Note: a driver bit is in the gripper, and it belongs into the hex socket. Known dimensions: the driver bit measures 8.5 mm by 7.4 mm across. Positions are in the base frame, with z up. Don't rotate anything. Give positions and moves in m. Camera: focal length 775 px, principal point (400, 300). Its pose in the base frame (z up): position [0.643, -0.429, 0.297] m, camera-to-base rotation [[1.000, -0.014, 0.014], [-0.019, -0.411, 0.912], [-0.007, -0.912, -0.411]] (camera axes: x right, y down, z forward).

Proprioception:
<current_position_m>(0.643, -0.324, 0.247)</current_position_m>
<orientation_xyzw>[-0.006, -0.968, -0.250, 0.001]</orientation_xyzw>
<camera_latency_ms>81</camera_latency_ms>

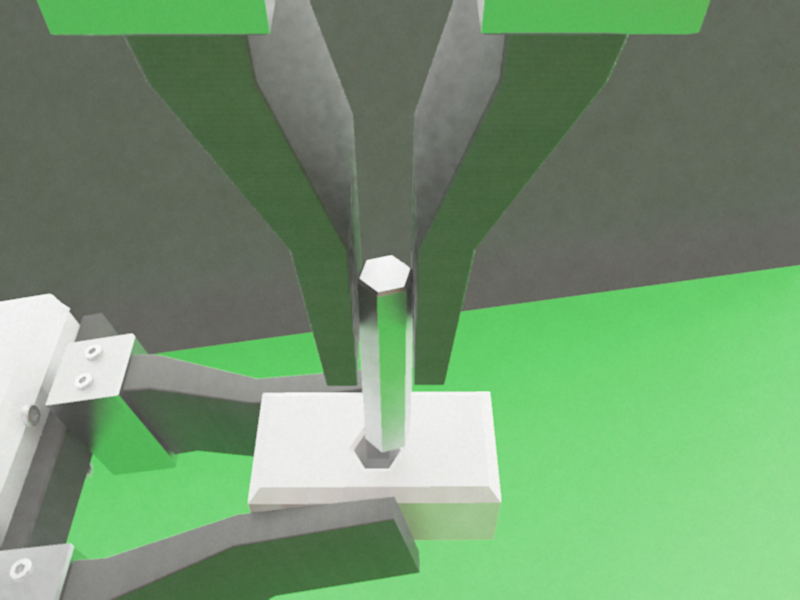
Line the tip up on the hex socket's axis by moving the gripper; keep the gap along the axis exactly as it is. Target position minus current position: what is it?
(-0.002, 0.000, 0.000)
